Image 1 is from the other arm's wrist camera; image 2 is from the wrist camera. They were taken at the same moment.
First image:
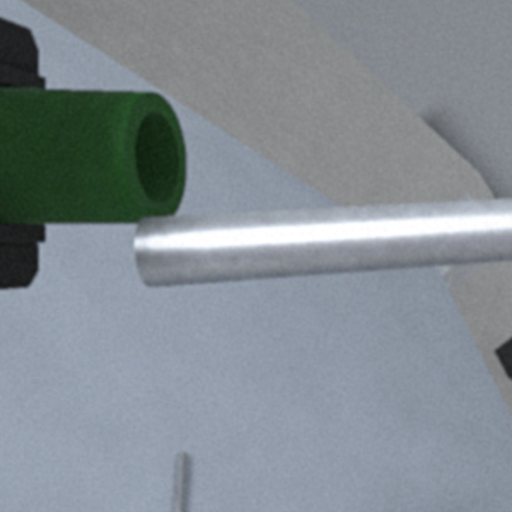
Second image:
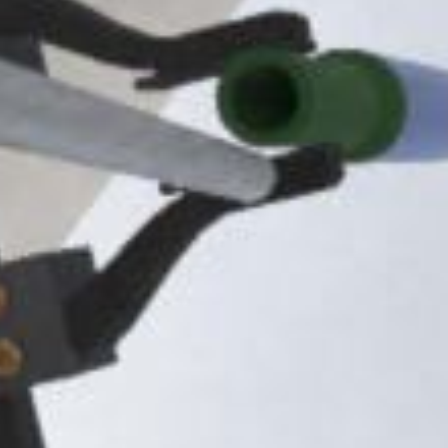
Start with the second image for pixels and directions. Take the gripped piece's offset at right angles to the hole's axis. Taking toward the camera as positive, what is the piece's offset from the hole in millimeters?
-1.5 mm
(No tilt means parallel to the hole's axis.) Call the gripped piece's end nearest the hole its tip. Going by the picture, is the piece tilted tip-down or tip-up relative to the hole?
tip-down
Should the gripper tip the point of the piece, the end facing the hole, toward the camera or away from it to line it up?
Toward the camera
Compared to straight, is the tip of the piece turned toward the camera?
No
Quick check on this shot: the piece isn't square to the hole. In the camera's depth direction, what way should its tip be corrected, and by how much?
Toward the camera, 5°
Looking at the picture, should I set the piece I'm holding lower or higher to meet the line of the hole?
higher
